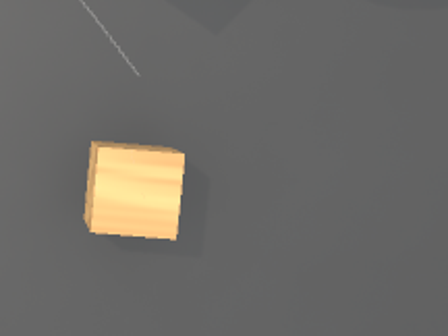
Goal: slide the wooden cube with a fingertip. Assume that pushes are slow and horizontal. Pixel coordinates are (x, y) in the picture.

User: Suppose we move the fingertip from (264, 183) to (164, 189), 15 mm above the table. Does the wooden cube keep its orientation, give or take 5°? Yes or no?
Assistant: Yes
